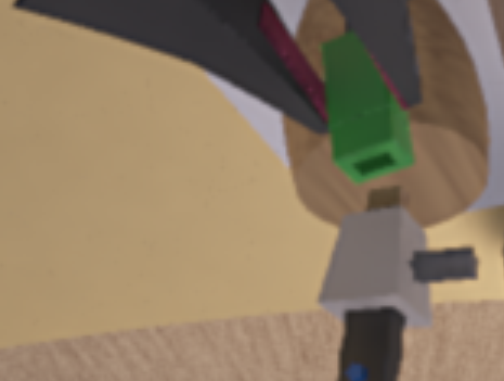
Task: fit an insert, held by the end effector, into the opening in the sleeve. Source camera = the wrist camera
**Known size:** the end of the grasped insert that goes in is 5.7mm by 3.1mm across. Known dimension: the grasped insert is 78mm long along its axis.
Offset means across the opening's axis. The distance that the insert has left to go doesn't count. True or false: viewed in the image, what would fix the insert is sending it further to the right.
False
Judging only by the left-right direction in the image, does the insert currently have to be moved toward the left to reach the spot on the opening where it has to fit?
Yes
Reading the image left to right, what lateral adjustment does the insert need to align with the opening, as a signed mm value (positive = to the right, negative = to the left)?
-1.7 mm
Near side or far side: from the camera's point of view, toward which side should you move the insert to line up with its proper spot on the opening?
Near side
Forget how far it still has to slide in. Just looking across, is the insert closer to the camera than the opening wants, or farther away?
farther away
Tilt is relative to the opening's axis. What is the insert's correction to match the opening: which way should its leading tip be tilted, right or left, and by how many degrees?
Left, 11 degrees
